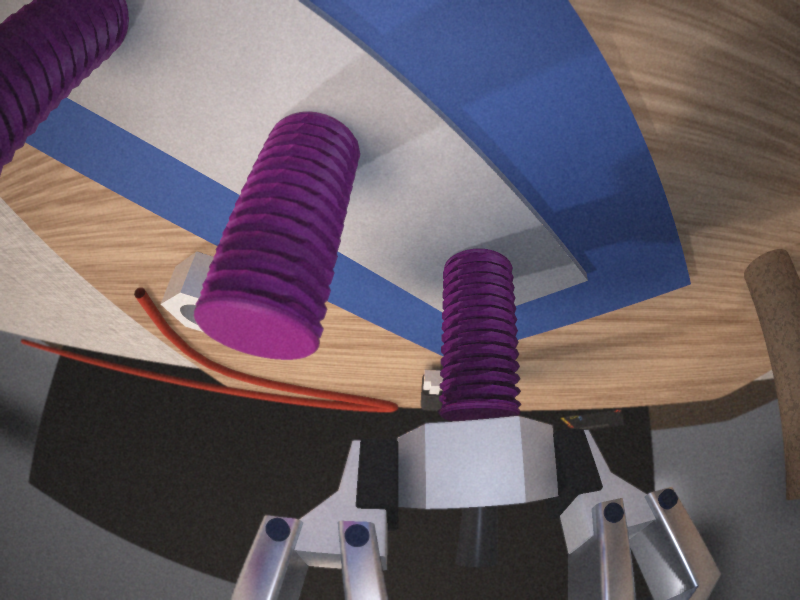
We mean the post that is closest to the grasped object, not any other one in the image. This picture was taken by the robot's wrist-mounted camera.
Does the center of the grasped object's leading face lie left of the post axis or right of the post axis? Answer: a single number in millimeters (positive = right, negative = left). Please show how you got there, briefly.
Leading end at (474, 432), post at (479, 416)
Gap along the axis ≈ 3.8 mm
Pushed straight on, it lands at (474, 417)
Its miss has a component of 4.7 px left
Scale that way ≈ 4.21 px/mm
Offset = 4.7 / 4.21 = 1.1 mm
Answer: -1.1
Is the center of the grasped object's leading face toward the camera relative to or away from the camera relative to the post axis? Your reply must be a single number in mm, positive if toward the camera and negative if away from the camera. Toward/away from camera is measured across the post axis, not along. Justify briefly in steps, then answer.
Leading end at (474, 432), post at (479, 416)
Gap along the axis ≈ 3.8 mm
Pushed straight on, it lands at (474, 417)
Its miss has a component of 0.2 px away from the camera
Scale that way ≈ 0.87 px/mm
Offset = 0.2 / 0.87 = 0.2 mm
Answer: -0.2
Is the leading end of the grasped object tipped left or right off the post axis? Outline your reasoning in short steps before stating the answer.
Leading end at (474, 432)
10 mm back along its center line: (476, 474)
If it were straight, that would be at (473, 474)
The difference has a component of 3.4 px right
At about 4.37 px/mm, that's 3.4 / 4.37 = 0.8 mm
Its tail end leans asin(0.8 / 10) = 5° that way, so its leading end points left
Answer: Left
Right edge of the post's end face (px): (517, 416)
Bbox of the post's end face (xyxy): [441, 408, 517, 423]
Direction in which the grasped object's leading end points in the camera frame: [0.00, -0.87, 0.50]
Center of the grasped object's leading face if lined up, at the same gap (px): (479, 432)
